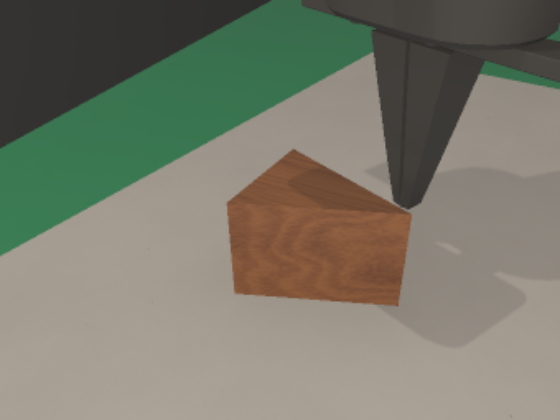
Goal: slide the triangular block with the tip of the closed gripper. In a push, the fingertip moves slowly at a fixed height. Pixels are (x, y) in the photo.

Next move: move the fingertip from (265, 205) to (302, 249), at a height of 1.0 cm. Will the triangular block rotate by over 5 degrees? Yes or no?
Yes
